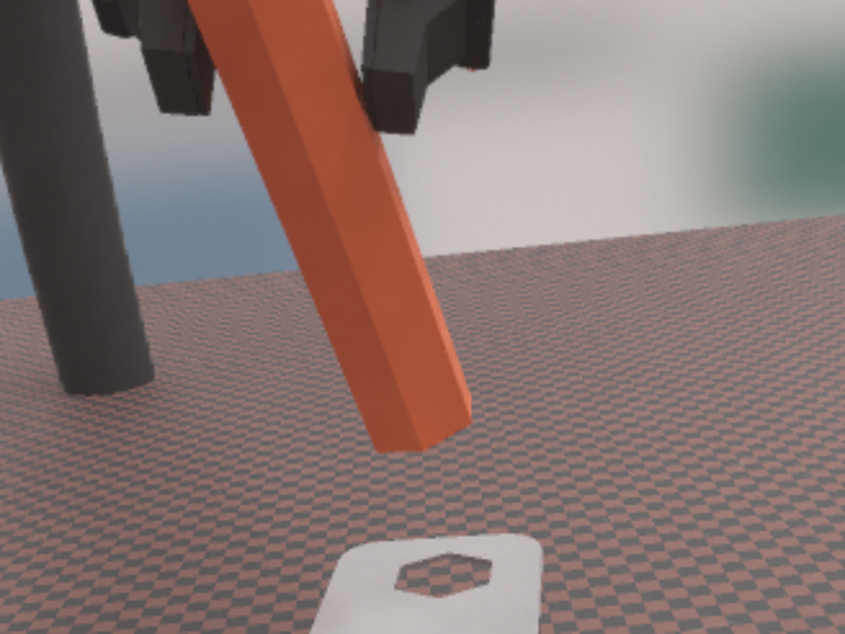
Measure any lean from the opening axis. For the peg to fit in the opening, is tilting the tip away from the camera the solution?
No
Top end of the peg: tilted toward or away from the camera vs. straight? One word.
toward
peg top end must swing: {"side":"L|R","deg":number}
{"side":"R","deg":13}
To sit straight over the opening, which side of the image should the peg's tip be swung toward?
Left
